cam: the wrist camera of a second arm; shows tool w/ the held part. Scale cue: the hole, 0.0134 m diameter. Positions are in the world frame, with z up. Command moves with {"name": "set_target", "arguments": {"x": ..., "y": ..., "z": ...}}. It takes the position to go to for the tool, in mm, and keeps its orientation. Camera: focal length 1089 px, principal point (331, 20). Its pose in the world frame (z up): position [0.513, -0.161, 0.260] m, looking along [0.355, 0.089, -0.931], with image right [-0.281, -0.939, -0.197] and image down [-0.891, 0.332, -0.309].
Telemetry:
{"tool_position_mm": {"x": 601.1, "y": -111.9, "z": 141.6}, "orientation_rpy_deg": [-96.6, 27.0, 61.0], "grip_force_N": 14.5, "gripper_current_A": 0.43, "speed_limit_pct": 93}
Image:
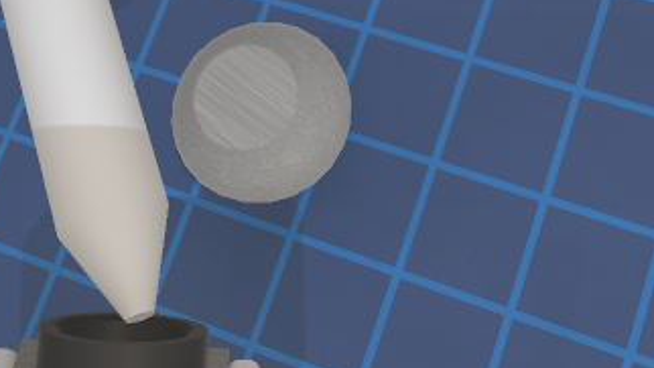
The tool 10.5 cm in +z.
{"name": "set_target", "arguments": {"x": 601.1, "y": -111.9, "z": 246.6}}

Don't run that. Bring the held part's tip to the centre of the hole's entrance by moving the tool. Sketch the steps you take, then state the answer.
Now at {"x": 601.1, "y": -111.9, "z": 141.6}
Move by {"x": -0.6, "y": 1.5, "z": 0.9}
x: 601.1 - 0.6 = 600.5
y: -111.9 + 1.5 = -110.4
z: 141.6 + 0.9 = 142.5
Answer: {"name": "set_target", "arguments": {"x": 600.5, "y": -110.4, "z": 142.5}}
